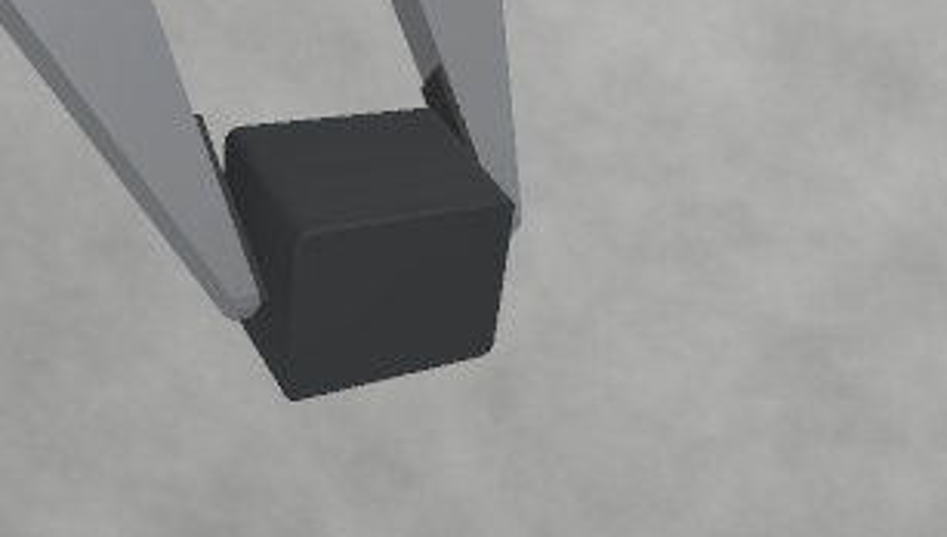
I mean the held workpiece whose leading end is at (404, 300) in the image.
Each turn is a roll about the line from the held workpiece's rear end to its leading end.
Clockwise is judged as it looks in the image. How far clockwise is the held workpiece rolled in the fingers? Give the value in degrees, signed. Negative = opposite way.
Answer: 8.5

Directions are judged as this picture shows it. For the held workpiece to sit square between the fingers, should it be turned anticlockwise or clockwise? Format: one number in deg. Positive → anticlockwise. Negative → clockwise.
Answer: 8.5

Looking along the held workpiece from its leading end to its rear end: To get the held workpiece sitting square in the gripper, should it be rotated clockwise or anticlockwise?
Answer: Anticlockwise

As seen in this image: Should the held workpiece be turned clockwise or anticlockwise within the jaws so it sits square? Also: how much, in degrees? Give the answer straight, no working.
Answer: Anticlockwise, 8.5 degrees
